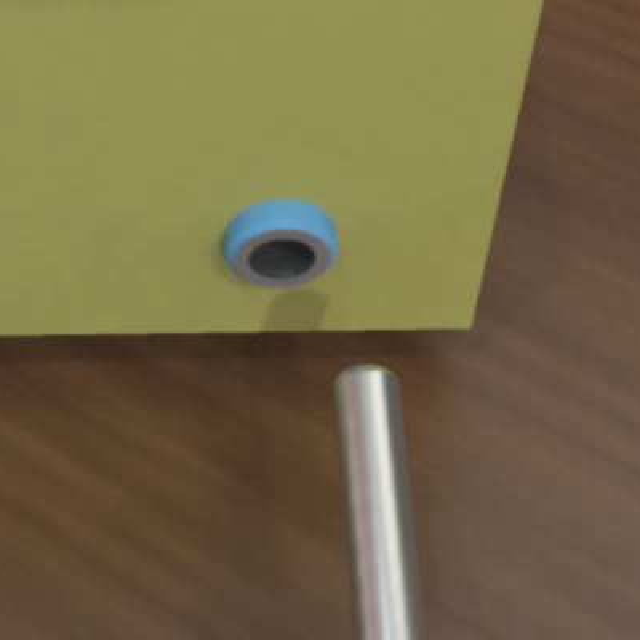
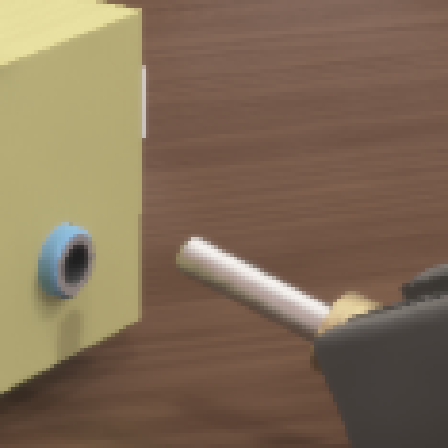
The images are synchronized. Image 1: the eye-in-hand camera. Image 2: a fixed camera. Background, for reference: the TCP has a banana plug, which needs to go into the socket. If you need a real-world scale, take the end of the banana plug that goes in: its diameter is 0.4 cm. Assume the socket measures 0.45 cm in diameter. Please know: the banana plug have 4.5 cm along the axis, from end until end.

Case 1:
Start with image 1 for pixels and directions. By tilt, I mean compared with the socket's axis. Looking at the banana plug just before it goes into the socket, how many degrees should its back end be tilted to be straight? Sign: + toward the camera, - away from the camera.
+13°
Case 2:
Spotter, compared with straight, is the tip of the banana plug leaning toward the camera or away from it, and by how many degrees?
Toward the camera, 13°
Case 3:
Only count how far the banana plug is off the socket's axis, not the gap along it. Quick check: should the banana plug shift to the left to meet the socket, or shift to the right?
It should shift to the left.
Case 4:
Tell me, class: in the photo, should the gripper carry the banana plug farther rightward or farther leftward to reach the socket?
It should carry it farther leftward.
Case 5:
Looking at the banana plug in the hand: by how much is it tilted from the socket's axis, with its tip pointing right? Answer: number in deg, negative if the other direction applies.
1
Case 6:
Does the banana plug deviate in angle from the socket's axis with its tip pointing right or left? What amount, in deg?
right, 1°
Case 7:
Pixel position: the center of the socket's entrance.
(281, 258)
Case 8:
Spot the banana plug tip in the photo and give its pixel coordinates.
(364, 373)
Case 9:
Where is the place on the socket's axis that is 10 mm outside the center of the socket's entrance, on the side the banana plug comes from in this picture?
(292, 389)
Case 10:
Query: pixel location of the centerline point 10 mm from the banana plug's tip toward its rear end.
(380, 538)
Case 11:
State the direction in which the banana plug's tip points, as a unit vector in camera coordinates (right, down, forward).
[-0.03, -0.86, 0.51]
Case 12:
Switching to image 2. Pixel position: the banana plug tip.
(185, 253)
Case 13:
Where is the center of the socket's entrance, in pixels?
(75, 264)
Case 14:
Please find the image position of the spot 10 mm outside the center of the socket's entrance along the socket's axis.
(156, 286)
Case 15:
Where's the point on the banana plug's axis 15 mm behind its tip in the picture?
(310, 318)
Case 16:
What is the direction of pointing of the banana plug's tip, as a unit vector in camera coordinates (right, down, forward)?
[-0.75, -0.37, 0.54]
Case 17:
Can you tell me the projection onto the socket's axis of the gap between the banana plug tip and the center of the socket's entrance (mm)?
10.5 mm
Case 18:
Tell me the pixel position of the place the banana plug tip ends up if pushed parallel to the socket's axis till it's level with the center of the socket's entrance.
(100, 230)
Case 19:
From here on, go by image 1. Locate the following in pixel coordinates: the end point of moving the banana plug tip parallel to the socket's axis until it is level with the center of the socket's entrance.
(348, 235)
